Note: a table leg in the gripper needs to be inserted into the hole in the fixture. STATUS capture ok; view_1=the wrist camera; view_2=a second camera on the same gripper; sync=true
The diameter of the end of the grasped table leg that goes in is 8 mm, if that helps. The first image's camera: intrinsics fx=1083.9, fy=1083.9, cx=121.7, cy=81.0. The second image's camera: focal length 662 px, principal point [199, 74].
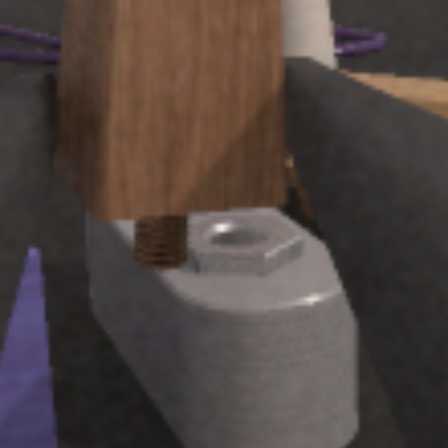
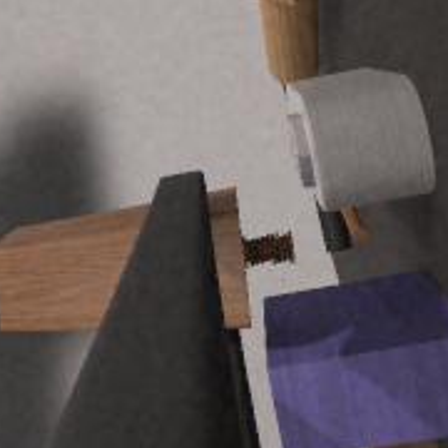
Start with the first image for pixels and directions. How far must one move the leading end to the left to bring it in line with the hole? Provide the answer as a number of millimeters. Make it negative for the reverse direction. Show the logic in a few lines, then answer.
Leading end at [160, 259], hole at [238, 233]
Gap along the axis ≈ 5.7 mm
Pushed straight in, it lands at [162, 297]
Its miss has a component of 78.4 px to the left
Scale that way ≈ 6.53 px/mm
Offset = 78.4 / 6.53 = 12.0 mm
Final answer: -12.0
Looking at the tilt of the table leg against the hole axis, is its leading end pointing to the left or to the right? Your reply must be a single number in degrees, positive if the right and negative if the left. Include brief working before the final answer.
Leading end at [160, 259]
30 mm back along its center line: [167, 53]
If it were straight, that would be at [147, 53]
The difference has a component of 19.7 px to the right
At about 7.36 px/mm, that's 19.7 / 7.36 = 2.7 mm
Its tail end leans asin(2.7 / 30) = 5° that way, so its leading end points to the left
Final answer: -5
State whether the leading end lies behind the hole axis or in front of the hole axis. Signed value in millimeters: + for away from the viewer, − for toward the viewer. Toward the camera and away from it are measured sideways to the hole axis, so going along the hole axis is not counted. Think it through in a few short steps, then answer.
The first image: leading end at [160, 259], hole at [238, 233]
The second image: leading end at [292, 246], hole at [294, 150]
Let g be the gap along the axis, d the offset away from the first image's camera, and s the offset to the right in the first image
s ≈ -12.0 mm
In the first image it looks -3.3 mm out along the axis: 0.93 g + 0.36 d + 0.01 s = -3.3
In the second image it looks 22.1 mm across the axis (down is positive): -0.5 d - 0.87 s = 22.1
Solving: g = 5.6 mm, d = -23.3 mm
Final answer: -23.3
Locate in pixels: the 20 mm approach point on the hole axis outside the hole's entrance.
[233, 115]
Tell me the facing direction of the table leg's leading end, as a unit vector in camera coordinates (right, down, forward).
[-0.02, 0.97, 0.23]
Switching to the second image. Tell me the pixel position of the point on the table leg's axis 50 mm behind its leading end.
[85, 269]
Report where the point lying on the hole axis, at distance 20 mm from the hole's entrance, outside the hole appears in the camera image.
[219, 165]
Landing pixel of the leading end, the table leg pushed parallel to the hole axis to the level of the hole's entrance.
[316, 242]
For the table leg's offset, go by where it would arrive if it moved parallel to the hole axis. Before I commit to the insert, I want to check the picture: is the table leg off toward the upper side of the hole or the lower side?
It's off toward the lower side in the picture.
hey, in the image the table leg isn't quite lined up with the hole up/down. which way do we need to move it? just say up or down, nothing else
up
